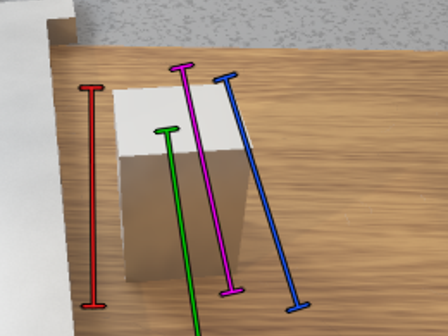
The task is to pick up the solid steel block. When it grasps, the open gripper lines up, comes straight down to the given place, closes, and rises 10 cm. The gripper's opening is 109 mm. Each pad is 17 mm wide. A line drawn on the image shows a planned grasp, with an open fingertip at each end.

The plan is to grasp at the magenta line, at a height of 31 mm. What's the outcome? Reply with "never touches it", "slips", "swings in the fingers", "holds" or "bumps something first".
holds
